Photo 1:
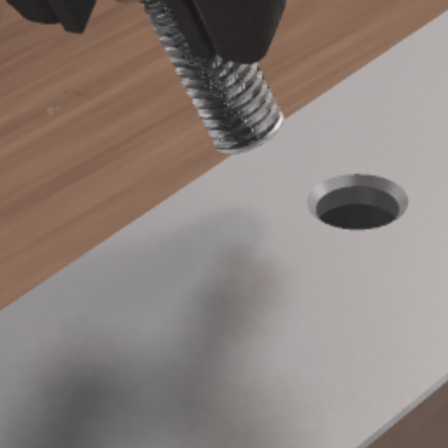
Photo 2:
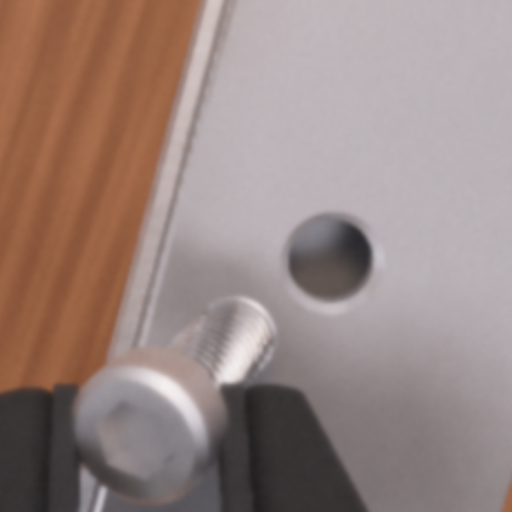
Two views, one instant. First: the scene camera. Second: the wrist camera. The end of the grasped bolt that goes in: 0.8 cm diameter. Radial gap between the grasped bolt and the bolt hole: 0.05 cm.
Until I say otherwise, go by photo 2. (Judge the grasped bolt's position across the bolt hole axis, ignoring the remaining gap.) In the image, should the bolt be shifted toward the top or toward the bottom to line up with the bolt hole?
Toward the top
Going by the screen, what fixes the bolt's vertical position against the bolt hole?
Bring it higher
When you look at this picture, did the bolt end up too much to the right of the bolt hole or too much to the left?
left
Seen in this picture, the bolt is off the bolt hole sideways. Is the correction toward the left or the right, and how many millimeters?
Toward the right, 10 mm
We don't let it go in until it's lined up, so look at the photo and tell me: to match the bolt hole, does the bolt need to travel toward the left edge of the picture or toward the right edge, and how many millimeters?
Toward the right edge, 10 mm
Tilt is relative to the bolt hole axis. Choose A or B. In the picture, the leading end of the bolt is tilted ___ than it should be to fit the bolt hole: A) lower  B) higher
B
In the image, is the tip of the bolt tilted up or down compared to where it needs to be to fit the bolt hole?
up
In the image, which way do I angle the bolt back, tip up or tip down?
Tip down
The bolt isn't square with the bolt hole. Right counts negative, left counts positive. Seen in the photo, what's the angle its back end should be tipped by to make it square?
-23.2°
